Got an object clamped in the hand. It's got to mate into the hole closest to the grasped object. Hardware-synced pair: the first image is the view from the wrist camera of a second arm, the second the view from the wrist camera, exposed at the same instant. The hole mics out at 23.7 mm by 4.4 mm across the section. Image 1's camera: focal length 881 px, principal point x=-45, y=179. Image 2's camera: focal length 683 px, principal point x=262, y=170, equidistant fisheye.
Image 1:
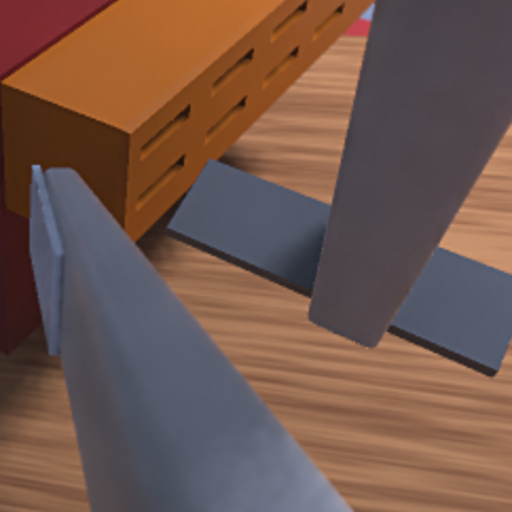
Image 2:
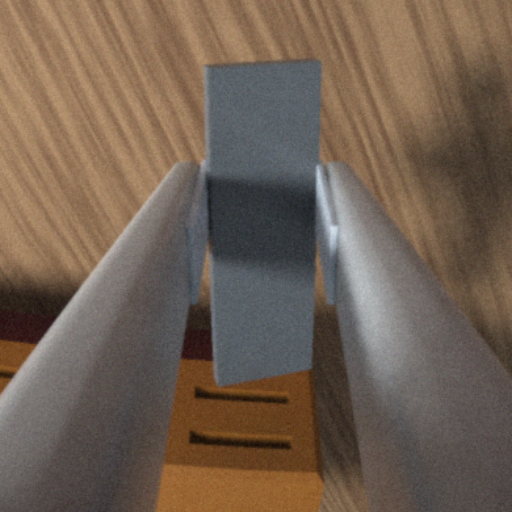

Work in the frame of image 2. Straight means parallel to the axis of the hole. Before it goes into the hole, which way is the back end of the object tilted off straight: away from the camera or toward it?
The back end is tilted 3° away from the camera.
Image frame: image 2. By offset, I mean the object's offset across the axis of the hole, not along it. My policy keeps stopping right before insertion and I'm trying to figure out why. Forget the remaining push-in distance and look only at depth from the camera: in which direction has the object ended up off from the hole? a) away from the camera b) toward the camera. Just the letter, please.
b
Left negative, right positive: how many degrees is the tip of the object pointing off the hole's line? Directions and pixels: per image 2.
5°
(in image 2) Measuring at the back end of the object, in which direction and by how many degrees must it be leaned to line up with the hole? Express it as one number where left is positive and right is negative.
-5°
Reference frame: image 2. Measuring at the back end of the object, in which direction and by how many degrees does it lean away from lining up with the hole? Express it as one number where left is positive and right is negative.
+5°
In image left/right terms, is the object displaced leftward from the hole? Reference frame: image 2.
No
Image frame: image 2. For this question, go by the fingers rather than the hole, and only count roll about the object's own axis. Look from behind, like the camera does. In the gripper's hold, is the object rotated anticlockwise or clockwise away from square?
It's rotated anticlockwise by 18 degrees.
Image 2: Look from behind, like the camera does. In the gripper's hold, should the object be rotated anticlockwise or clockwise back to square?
It should be rotated clockwise by 18 degrees.
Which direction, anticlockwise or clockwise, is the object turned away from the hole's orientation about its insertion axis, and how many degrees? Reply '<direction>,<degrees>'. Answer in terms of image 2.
anticlockwise,17
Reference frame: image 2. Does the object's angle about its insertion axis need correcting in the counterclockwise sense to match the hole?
No.
